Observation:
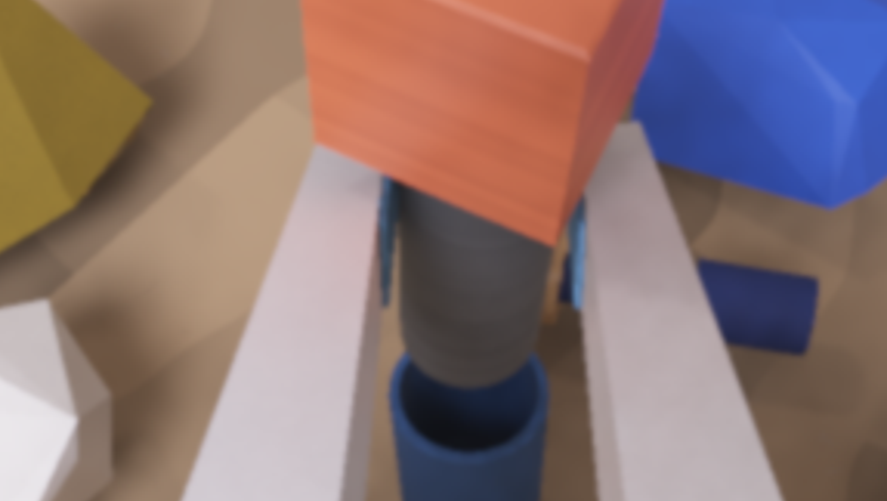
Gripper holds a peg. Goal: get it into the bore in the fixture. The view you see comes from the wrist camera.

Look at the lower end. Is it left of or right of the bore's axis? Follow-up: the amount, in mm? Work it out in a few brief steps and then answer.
Lower end at [468, 331], bore at [468, 390]
Gap along the axis ≈ 12.4 mm
Pushed straight in, it lands at [469, 378]
Its miss has a component of 0.5 px right
Scale that way ≈ 7.56 px/mm
Offset = 0.5 / 7.56 = 0.1 mm
Answer: 0.1 mm right
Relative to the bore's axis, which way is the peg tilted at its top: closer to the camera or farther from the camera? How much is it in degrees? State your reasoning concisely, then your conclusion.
If it were straight, the peg would be seen about 31° from end-on
It's seen about 26° from end-on
Its top leans 31 - 26 = 5° closer to the camera, so its lower end points farther from the camera
Answer: 5° closer
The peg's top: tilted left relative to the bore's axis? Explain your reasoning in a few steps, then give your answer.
Lower end at [468, 331]
50 mm back along its center line: [488, 100]
If it were straight, that would be at [464, 62]
The difference has a component of 23.5 px right
At about 10.5 px/mm, that's 23.5 / 10.5 = 2.2 mm
Its top leans asin(2.2 / 50) = 3° that way, so its lower end points left
Answer: no
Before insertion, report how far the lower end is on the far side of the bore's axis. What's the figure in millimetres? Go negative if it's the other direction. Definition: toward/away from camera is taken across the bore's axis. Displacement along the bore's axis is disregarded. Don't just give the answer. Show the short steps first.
Lower end at [468, 331], bore at [468, 390]
Gap along the axis ≈ 12.4 mm
Pushed straight in, it lands at [469, 378]
Its miss has a component of 11.8 px farther from the camera
Scale that way ≈ 6.51 px/mm
Offset = 11.8 / 6.51 = 1.8 mm
Answer: 1.8
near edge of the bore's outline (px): [469, 452]
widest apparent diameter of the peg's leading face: 109 px
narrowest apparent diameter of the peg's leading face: 96 px
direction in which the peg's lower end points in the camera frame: [-0.05, 0.68, 0.74]
